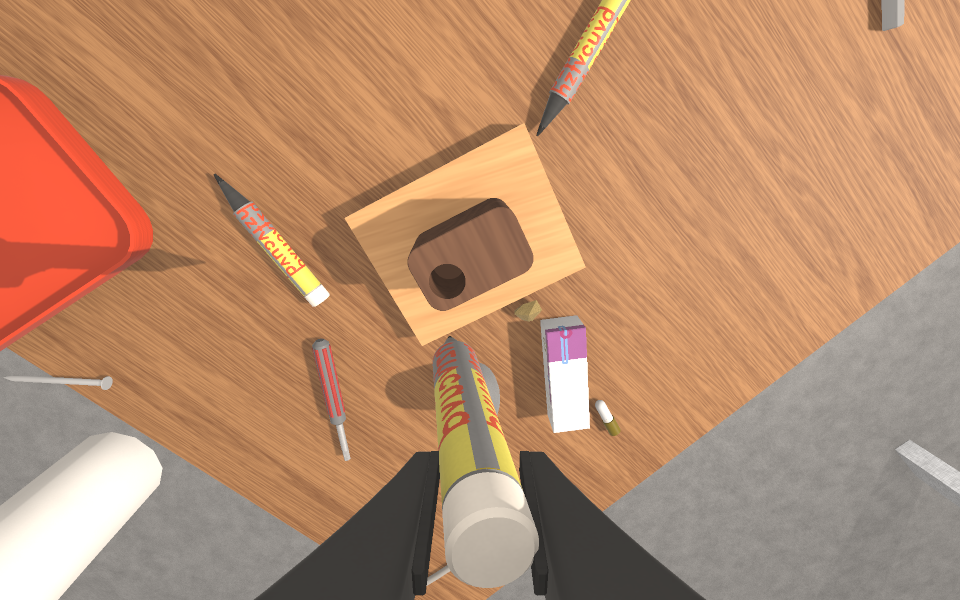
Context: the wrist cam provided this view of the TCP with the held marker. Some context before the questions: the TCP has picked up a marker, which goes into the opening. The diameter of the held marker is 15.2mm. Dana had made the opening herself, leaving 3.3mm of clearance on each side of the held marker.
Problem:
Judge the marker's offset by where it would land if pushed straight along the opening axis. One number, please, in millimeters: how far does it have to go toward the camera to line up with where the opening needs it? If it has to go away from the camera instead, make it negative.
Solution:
-2.9 mm

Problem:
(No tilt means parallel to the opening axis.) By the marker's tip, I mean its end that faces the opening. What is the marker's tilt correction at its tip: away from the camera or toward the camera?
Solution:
The tip needs 6.4° toward the camera.

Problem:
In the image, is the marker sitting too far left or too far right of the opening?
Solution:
Right

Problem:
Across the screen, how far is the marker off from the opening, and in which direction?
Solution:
3.1 mm to the right

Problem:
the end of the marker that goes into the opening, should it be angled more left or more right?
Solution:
right
